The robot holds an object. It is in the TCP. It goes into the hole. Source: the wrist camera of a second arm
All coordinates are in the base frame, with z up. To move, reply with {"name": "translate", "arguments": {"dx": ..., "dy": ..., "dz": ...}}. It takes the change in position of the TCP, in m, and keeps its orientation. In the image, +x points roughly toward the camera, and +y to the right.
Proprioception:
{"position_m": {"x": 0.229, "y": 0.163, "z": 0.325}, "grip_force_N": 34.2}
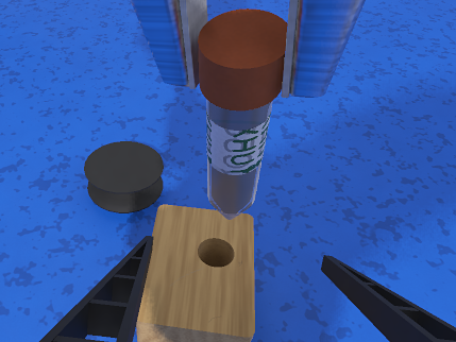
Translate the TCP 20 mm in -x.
{"name": "translate", "arguments": {"dx": -0.020, "dy": 0.000, "dz": 0.000}}

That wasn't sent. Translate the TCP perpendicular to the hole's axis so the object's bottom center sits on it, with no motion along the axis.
{"name": "translate", "arguments": {"dx": -0.007, "dy": -0.001, "dz": 0.000}}
